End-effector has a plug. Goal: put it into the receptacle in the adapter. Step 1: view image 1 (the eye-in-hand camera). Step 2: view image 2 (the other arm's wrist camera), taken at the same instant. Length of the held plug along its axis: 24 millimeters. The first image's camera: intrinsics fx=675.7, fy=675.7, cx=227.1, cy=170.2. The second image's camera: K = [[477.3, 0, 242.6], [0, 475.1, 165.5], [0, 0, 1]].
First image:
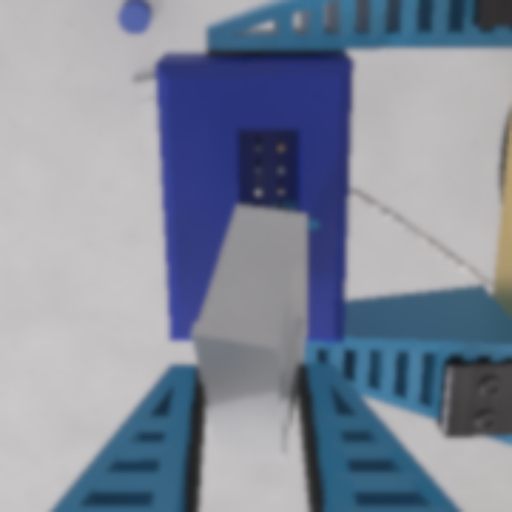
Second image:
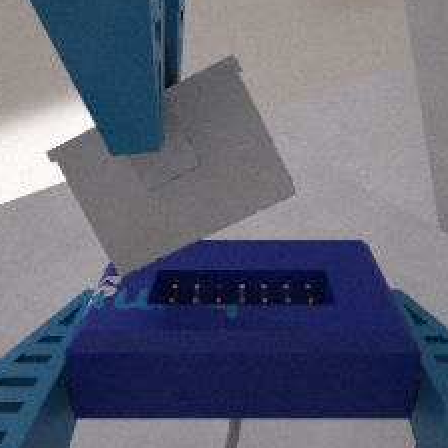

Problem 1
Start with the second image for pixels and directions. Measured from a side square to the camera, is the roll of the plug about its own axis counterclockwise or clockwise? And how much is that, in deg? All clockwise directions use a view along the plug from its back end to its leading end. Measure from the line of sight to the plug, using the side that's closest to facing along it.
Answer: 13 degrees clockwise

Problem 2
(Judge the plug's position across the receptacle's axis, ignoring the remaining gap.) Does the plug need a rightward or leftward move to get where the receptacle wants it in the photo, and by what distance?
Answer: Rightward, 5 mm

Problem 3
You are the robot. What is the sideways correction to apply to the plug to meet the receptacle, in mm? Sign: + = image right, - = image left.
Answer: +5 mm

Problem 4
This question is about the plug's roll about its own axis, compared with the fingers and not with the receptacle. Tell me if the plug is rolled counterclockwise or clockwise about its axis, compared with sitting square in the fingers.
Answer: Counterclockwise

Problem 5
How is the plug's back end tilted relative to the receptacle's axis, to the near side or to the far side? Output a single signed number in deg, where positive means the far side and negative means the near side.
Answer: 15

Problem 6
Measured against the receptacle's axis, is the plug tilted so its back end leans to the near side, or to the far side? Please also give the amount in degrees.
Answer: 15 degrees to the far side

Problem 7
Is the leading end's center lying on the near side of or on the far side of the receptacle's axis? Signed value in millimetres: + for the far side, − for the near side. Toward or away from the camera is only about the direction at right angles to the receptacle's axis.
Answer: -1

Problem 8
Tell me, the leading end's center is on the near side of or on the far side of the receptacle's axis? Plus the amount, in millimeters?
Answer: 1 mm to the near side

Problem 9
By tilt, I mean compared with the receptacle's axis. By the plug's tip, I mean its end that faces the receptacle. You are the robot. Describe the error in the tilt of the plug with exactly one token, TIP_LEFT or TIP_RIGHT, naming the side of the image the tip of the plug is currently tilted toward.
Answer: TIP_RIGHT
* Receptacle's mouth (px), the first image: (269, 216)
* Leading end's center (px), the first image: (275, 272)
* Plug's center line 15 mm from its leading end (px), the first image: (256, 350)
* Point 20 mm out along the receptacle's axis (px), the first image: (270, 263)
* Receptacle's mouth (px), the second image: (241, 286)
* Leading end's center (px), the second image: (210, 228)
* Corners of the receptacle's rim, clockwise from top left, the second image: (157, 269), (326, 269), (337, 304), (146, 304)
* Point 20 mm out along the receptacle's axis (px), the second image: (241, 185)
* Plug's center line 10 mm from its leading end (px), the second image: (184, 177)
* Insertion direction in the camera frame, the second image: [0.00, 0.94, 0.34]
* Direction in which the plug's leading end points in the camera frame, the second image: [0.45, 0.89, 0.09]
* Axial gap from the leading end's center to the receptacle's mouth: 12 mm
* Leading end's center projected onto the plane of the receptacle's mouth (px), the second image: (212, 288)
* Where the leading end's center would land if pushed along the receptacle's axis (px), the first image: (274, 243)
